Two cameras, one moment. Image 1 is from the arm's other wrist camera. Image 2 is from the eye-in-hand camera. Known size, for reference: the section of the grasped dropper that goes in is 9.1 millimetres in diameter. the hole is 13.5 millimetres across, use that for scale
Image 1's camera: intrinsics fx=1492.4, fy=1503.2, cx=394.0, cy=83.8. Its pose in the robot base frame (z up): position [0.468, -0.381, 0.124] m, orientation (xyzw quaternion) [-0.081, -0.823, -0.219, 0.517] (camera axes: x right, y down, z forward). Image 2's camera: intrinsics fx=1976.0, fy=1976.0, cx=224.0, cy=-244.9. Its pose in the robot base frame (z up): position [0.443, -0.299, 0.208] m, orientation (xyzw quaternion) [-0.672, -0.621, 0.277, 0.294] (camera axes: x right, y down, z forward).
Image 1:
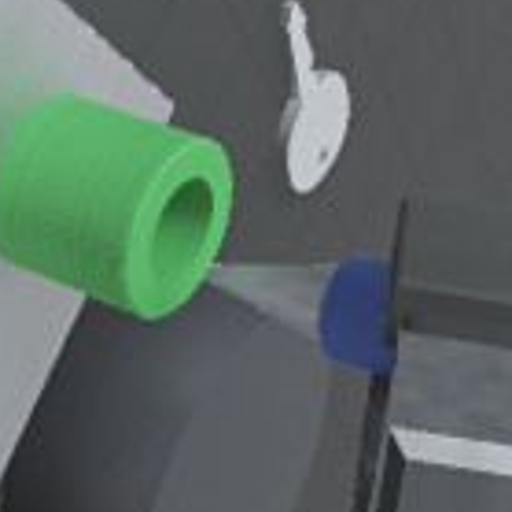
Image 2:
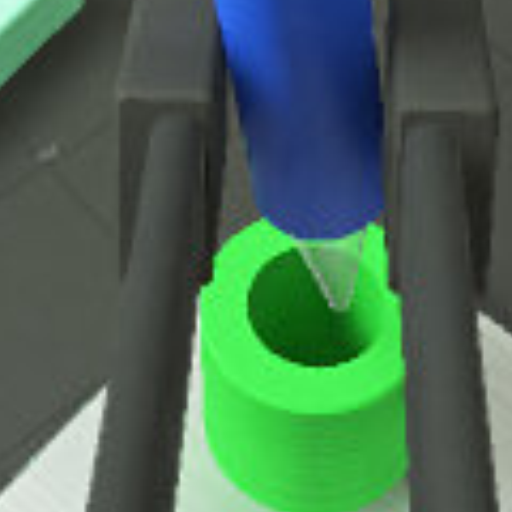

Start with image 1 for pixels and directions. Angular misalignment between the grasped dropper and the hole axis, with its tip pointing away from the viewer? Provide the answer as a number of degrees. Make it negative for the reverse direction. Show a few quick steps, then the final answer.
Tip at [205, 271]
20 mm back along its center line: [356, 310]
If it were straight, that would be at [354, 329]
The difference has a component of 3.4 px toward the viewer
At about 3.06 px/mm, that's 3.4 / 3.06 = 1.1 mm
Its back end leans asin(1.1 / 20) = 3° that way, so its tip points away from the viewer
=> 3

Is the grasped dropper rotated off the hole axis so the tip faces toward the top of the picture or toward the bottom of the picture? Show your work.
Tip at [205, 271]
20 mm back along its center line: [356, 310]
If it were straight, that would be at [354, 329]
The difference has a component of 19.1 px toward the top of the picture
At about 9.05 px/mm, that's 19.1 / 9.05 = 2.1 mm
Its back end leans asin(2.1 / 20) = 6° that way, so its tip points toward the bottom of the picture
=> Down

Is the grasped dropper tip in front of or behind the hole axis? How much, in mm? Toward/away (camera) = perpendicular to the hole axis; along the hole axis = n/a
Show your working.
Image 1: tip at [205, 271], hole at [182, 230]
Image 2: tip at [341, 303], hole at [316, 304]
Let g be the gap along the axis, d the offset away from image 1's camera, and s the offset downward in image 1
s ≈ 3.6 mm
In image 1 it looks 4.2 mm out along the axis: 0.89 g + 0.46 d - 0.01 s = 4.2
In image 2 it looks 2.3 mm across the axis (right is positive): 0.49 d + 0.87 s = 2.3
Solving: g = 5.6 mm, d = -1.7 mm
=> In front, 1.7 mm

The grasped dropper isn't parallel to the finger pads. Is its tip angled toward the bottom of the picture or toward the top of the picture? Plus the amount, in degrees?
Down, 7 deg
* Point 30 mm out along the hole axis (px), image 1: [404, 314]
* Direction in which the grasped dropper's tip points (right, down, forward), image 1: [-0.90, -0.16, 0.40]
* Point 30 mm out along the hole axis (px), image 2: [324, 112]
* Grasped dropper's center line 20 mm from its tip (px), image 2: [320, 173]
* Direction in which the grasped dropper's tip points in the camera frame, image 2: [0.13, 0.74, 0.66]
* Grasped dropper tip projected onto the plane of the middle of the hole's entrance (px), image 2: [339, 336]
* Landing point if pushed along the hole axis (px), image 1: [165, 256]
